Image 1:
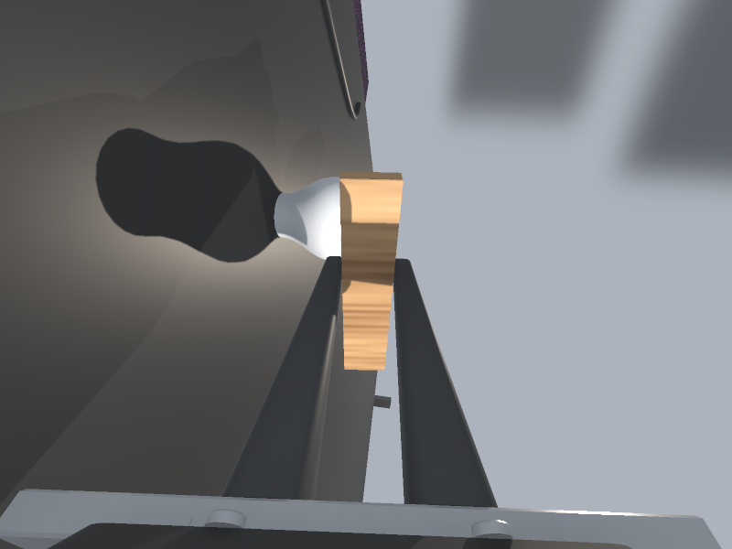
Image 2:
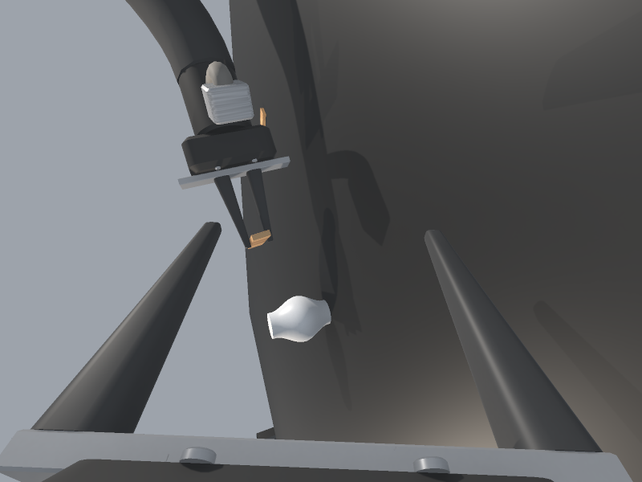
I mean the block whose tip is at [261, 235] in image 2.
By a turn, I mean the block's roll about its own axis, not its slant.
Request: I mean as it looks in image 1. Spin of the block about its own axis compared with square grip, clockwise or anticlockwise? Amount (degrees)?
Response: Anticlockwise, 2 deg
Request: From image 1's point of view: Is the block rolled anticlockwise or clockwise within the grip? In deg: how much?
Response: Anticlockwise, 2 deg
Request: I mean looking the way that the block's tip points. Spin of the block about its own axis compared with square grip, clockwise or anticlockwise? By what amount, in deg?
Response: Clockwise, 2 deg
